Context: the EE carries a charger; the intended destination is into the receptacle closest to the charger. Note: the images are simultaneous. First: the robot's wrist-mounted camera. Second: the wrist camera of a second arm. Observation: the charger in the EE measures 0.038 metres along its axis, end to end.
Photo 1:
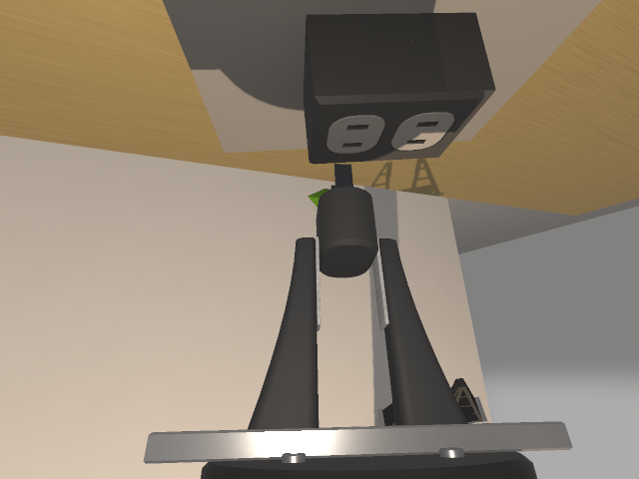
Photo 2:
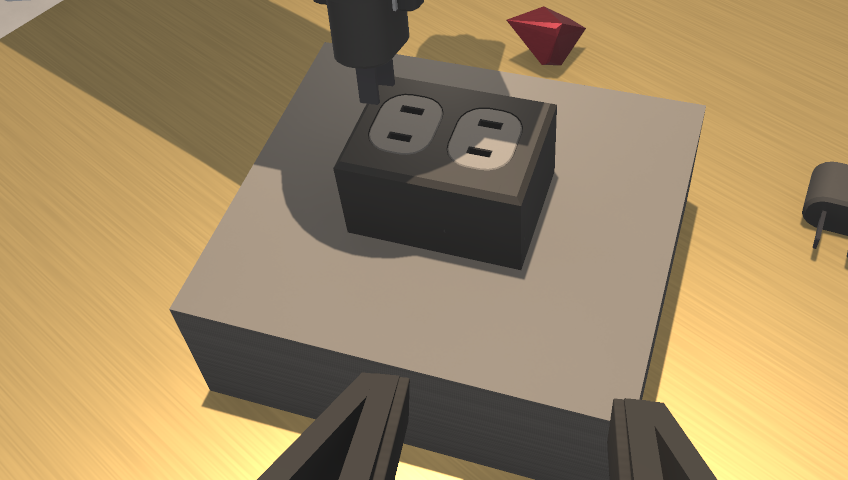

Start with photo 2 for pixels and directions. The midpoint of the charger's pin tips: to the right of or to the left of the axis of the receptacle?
Left
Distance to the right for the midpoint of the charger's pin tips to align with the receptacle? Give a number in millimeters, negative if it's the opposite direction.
+8
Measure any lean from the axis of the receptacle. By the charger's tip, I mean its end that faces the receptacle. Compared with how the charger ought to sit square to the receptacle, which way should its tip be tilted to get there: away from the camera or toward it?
Away from the camera
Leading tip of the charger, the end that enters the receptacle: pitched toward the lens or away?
Toward the lens
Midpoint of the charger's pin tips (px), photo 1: (340, 175)
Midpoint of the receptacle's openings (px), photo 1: (354, 136)
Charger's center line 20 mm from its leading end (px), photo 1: (343, 218)
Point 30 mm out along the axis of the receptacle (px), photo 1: (364, 208)
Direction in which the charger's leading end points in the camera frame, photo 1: [-0.02, -0.87, 0.49]
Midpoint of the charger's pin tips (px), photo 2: (377, 94)
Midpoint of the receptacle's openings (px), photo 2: (405, 123)
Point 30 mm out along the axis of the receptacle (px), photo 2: (396, 53)
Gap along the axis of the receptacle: 15 mm
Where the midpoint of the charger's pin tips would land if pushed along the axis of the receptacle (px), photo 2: (383, 126)
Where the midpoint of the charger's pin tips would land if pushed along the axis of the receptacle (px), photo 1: (336, 141)
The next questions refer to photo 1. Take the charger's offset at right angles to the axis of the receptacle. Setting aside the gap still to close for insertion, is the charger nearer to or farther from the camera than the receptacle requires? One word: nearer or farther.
farther
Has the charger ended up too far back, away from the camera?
Yes
